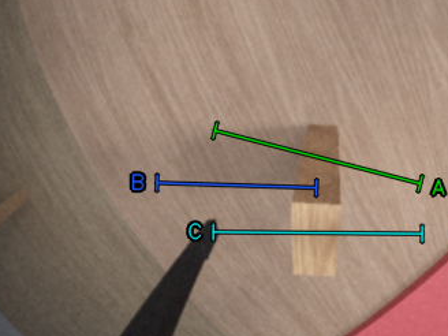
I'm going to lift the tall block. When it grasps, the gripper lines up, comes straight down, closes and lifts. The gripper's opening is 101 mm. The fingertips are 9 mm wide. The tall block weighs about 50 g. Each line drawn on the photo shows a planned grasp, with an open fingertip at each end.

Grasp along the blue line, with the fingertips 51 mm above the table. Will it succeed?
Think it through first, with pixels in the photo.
Open fingertips: (156, 182) and (316, 187)
Way in: a finger hits the tall block at (312, 231).
Answer: No.
